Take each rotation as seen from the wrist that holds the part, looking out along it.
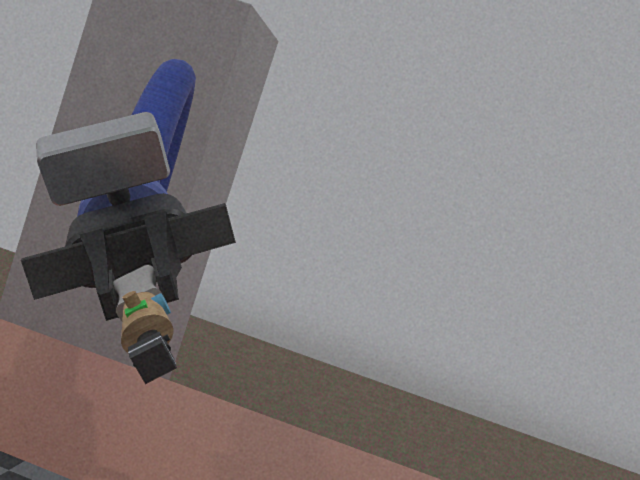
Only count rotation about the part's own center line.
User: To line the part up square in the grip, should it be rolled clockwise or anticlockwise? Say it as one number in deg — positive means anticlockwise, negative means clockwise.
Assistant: +11
